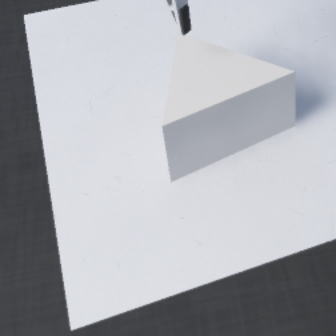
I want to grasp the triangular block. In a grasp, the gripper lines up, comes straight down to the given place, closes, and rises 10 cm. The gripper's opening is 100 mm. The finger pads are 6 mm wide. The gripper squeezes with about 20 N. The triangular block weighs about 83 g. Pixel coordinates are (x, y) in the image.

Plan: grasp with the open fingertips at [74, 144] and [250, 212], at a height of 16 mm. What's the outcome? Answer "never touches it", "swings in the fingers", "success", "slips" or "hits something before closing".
never touches it
